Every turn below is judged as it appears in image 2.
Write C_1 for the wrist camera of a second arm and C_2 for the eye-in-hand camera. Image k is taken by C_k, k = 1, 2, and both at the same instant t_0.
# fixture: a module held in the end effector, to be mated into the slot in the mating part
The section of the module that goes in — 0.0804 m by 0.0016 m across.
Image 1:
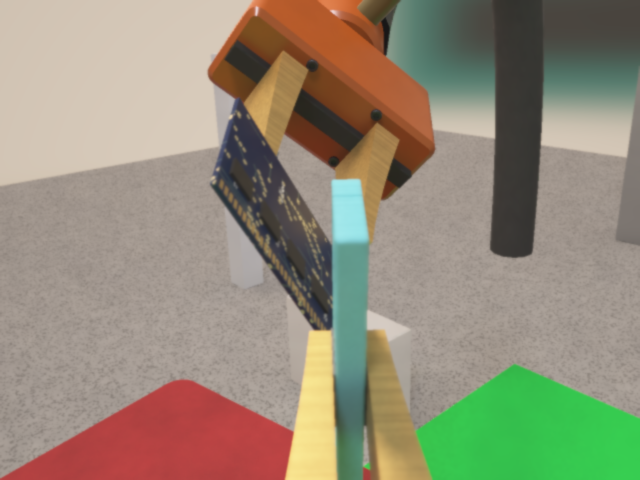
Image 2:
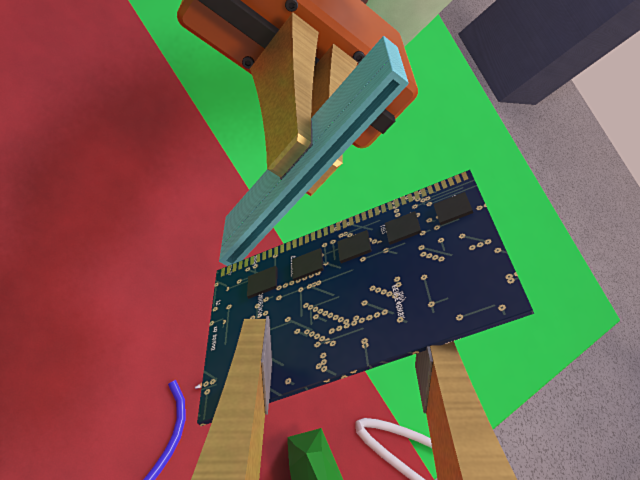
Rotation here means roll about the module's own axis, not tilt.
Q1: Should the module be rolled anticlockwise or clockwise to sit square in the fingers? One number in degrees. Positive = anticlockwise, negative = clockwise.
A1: -25
